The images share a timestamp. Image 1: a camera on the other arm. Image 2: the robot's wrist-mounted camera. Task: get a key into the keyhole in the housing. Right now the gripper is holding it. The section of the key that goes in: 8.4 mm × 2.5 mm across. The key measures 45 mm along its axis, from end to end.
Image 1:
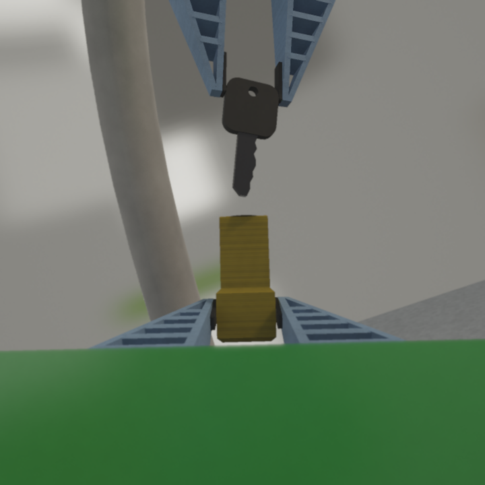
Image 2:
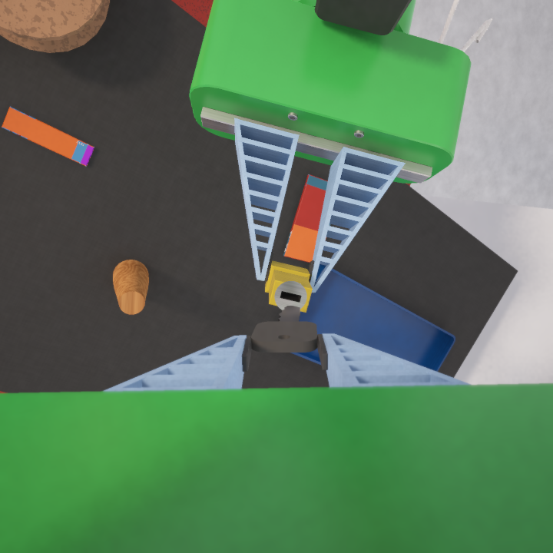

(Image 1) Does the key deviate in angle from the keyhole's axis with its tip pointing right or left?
left
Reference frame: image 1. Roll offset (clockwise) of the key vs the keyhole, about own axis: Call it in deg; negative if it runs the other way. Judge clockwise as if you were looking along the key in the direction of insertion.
-15
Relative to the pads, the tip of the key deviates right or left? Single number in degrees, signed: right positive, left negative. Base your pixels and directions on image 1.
-4
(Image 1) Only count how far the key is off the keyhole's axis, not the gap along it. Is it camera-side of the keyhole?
No.
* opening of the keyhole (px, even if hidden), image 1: (243, 218)
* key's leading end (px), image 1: (242, 196)
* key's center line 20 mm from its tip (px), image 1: (247, 145)
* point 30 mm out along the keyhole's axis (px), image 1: (241, 140)
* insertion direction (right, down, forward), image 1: [0.03, 0.99, -0.10]
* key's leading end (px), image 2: (290, 308)
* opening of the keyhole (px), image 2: (290, 296)
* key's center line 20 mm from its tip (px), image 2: (287, 322)
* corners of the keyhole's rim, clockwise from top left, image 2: (281, 290), (301, 295), (299, 302), (279, 297)
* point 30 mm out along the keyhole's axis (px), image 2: (295, 317)
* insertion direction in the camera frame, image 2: [-0.03, -0.21, 0.98]
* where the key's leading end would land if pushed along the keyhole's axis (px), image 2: (289, 302)
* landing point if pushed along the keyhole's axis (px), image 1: (243, 219)
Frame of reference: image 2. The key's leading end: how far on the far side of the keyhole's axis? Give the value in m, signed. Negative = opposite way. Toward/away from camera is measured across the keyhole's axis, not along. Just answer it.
+0.0026
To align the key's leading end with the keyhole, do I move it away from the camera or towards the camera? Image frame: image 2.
towards
